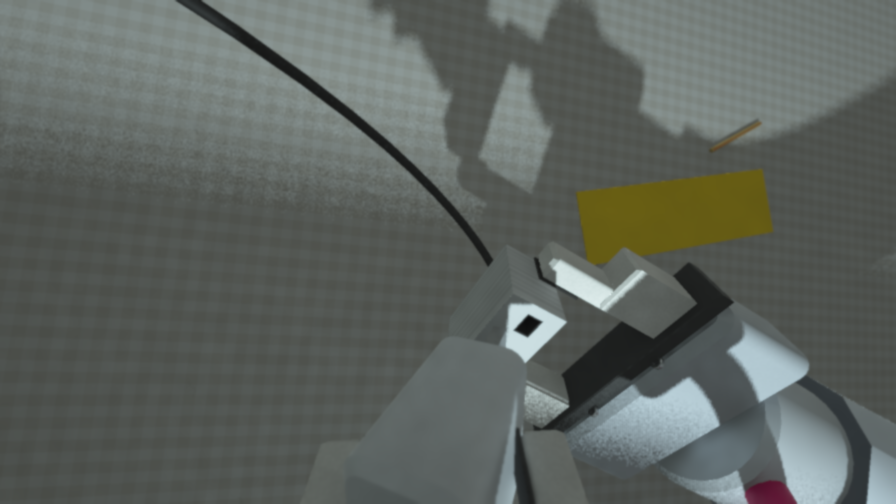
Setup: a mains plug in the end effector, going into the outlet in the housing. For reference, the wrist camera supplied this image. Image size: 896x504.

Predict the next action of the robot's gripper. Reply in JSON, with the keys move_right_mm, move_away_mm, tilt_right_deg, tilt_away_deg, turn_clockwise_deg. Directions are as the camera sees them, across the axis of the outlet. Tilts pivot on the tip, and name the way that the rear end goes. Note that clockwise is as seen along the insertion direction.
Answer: {"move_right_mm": 3.3, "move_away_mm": 0.0, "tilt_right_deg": 17, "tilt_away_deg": 14, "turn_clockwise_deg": 33}
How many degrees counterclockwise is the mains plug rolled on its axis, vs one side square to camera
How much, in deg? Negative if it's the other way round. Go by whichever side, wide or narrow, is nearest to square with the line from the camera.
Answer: 18
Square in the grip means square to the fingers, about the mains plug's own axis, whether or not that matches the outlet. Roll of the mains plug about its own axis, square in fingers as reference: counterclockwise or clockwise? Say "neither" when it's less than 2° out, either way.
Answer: Clockwise
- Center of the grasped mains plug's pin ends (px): [498, 367]
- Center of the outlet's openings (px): [507, 347]
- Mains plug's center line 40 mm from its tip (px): [447, 480]
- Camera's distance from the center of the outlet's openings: 11.6 cm
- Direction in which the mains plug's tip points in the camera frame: [0.39, -0.27, 0.88]
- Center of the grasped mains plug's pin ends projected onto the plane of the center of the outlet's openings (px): [497, 348]
